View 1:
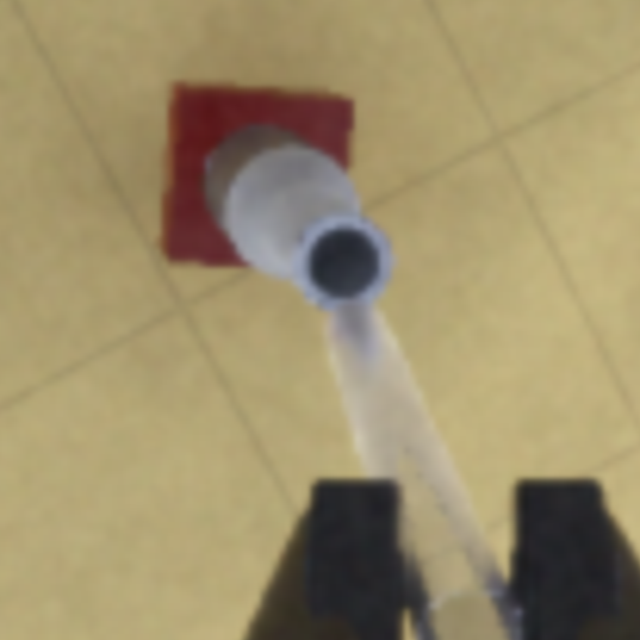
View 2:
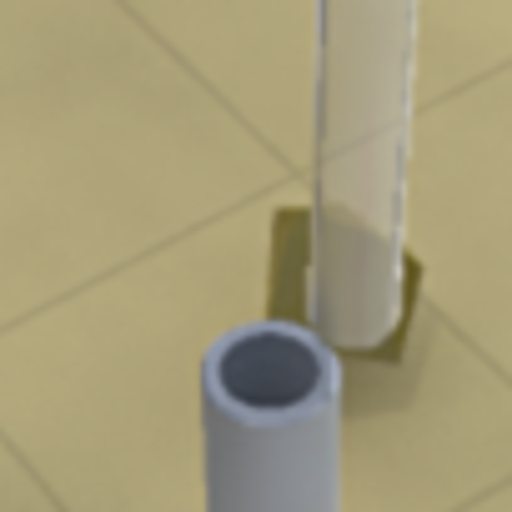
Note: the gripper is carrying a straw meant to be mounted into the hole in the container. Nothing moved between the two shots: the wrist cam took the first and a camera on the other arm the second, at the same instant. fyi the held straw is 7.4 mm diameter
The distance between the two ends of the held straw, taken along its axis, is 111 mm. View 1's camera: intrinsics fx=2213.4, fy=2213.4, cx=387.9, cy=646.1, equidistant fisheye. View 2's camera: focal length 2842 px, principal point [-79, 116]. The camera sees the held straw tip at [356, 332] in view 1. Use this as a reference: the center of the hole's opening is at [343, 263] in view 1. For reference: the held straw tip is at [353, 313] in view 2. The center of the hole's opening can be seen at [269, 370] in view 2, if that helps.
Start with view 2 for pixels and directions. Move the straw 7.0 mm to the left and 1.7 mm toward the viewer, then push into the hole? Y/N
No. Swing the straw's back end 5° away from the viewer, pivoting on its tip. Then make that move, and slide it straight in.
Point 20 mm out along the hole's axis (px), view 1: [371, 290]
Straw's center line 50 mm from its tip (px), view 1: [393, 430]
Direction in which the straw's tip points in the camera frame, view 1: [-0.08, -0.32, 0.94]
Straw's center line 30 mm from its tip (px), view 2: [363, 78]
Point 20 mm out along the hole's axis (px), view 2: [266, 209]
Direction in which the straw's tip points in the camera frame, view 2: [0.09, 0.64, 0.76]
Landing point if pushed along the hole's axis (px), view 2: [352, 355]
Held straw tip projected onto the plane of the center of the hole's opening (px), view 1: [348, 324]
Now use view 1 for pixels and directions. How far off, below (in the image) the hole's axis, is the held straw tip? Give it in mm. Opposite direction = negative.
7.2
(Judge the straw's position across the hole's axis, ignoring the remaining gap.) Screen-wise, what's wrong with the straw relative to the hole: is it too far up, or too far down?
It's too far down on the screen.
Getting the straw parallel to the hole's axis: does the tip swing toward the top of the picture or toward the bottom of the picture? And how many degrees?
0°
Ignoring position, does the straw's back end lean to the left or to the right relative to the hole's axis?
Left
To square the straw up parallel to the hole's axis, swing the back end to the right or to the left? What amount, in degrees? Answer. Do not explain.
Right, 5°
